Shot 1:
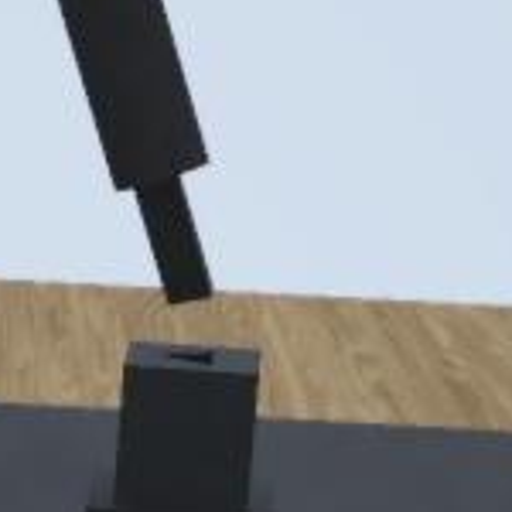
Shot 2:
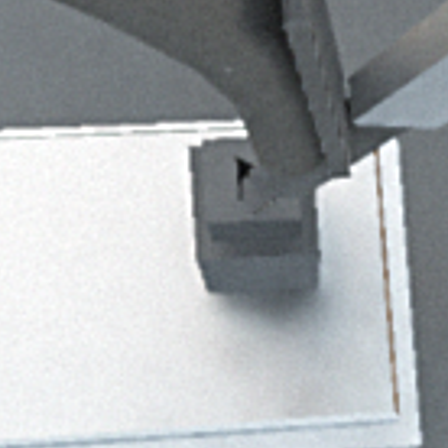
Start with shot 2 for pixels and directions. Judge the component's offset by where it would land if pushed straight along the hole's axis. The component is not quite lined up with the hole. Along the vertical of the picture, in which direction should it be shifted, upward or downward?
Upward
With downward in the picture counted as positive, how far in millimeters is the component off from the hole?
+3.4 mm
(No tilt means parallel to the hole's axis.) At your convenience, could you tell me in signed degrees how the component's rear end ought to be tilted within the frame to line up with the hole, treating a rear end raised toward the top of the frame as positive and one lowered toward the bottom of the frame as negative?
-2°
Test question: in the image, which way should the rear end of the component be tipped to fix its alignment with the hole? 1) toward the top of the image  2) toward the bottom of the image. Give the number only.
2
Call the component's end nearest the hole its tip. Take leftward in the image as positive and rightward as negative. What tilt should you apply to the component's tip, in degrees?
-21°
